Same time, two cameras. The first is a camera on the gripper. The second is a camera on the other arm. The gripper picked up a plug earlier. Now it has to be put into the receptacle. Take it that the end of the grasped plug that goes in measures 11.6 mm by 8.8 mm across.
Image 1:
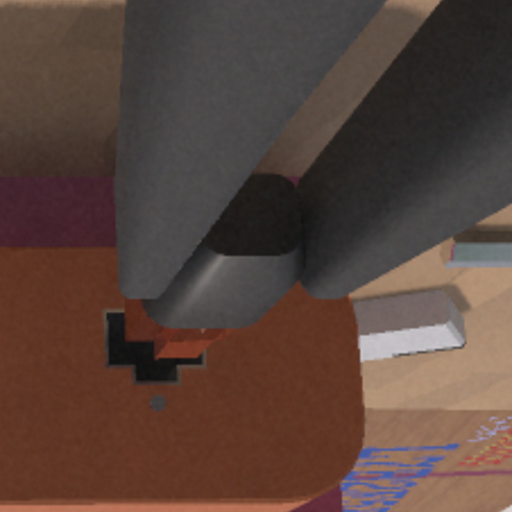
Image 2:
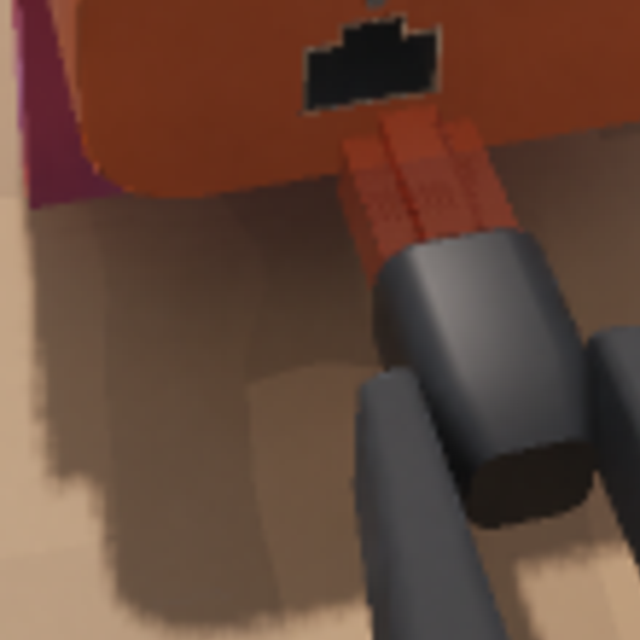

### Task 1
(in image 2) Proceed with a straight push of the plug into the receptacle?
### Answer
Yes. It's lined up and straight, so slide it straight in.
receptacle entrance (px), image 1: (154, 338)
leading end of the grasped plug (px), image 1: (172, 314)
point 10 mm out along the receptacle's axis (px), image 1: (171, 316)
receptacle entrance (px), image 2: (371, 70)
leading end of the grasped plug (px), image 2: (404, 155)
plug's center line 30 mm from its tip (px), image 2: (512, 433)
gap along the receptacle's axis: 0.0108 m
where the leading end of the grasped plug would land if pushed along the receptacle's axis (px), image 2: (371, 71)
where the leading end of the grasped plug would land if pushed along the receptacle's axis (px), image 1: (154, 337)
